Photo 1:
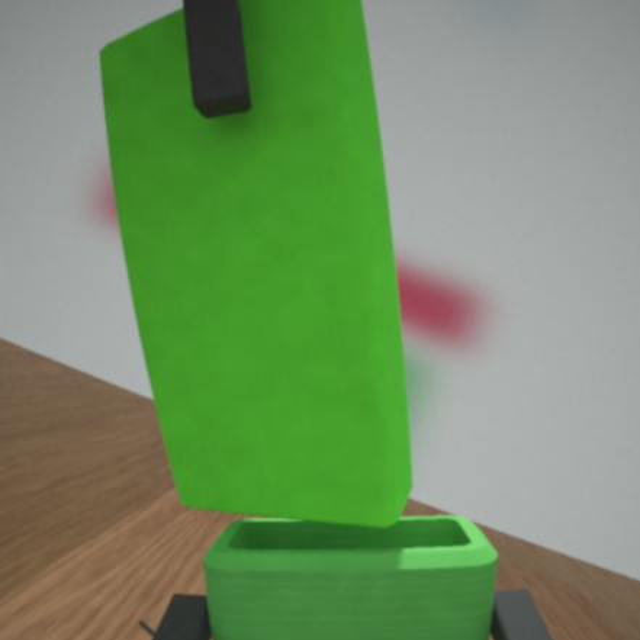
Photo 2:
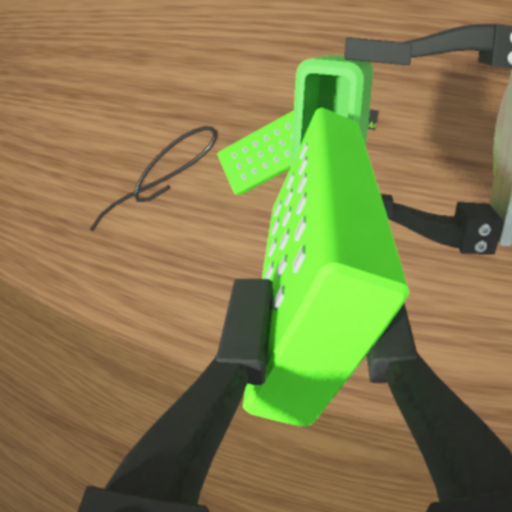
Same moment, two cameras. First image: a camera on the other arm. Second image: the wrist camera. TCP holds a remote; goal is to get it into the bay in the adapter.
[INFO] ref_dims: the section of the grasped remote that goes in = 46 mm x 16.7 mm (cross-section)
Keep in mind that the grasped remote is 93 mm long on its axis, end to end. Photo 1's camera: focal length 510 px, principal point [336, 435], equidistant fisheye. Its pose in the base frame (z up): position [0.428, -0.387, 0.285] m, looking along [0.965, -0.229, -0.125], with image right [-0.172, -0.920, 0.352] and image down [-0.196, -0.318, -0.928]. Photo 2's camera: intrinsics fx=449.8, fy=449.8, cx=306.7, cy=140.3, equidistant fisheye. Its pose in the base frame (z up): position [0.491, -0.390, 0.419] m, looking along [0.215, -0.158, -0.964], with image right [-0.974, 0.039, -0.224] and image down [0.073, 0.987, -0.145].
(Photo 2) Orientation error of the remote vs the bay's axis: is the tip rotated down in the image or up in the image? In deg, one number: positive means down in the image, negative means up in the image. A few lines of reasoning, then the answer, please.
Tip at [314, 169]
50 mm back along its center line: [315, 243]
If it were straight, that would be at [270, 222]
The difference has a component of 18.7 px down in the image
At about 3.34 px/mm, that's 18.7 / 3.34 = 5.6 mm
Its back end leans asin(5.6 / 50) = 6° that way, so its tip points up in the image
So: -6

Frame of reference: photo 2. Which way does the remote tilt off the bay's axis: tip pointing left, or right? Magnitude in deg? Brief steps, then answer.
Tip at [314, 169]
50 mm back along its center line: [315, 243]
If it were straight, that would be at [270, 222]
The difference has a component of 42.9 px right
At about 3.6 px/mm, that's 42.9 / 3.6 = 11.9 mm
Its back end leans asin(11.9 / 50) = 14° that way, so its tip points left
So: Left, 14°

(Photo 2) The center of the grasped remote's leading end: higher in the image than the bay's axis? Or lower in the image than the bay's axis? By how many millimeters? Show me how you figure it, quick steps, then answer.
Tip at [314, 169], bay at [323, 135]
Gap along the axis ≈ 7.2 mm
Pushed straight in, it lands at [318, 163]
Its miss has a component of 28.1 px down in the image
Scale that way ≈ 2.54 px/mm
Offset = 28.1 / 2.54 = 11.1 mm
So: Lower, 11.1 mm

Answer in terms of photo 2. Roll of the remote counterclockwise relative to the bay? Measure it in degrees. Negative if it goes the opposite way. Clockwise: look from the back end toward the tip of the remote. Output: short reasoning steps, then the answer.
Across its tip, its midline runs from [296, 162] to [332, 175]
Matched to the bay, that would run from [294, 167] to [333, 170]
So it's rolled about 19° clockwise
So: -19

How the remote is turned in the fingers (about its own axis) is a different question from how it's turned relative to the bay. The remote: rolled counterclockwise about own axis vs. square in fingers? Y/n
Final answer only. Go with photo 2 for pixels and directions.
No

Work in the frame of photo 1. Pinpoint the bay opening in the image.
[349, 533]

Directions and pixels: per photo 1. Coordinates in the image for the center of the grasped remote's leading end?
[292, 498]

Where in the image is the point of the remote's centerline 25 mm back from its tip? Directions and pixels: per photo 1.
[271, 378]

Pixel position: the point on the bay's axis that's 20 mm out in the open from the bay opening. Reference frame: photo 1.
[348, 434]

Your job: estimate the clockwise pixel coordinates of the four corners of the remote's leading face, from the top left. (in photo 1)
[184, 507], [219, 475], [408, 488], [390, 528]

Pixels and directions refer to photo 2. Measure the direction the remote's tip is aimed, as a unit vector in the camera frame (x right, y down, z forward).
[0.01, -0.34, 0.94]

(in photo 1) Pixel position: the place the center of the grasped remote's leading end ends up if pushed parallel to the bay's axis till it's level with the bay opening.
[294, 533]
